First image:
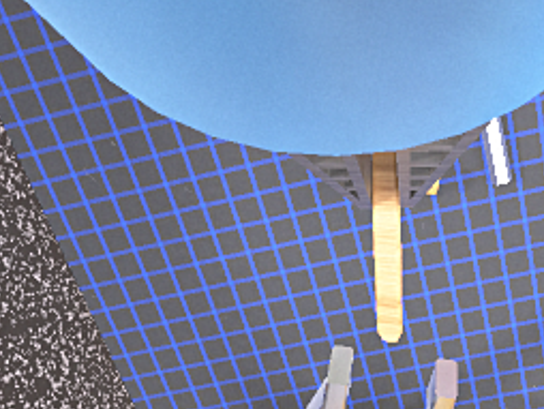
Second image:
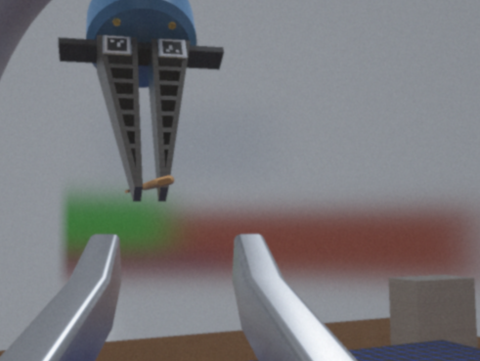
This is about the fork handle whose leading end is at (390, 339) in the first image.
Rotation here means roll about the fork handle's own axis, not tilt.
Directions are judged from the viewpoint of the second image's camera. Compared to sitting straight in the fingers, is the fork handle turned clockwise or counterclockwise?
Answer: Counterclockwise

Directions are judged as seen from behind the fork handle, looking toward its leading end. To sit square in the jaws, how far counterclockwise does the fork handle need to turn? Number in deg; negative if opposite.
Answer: 14.3
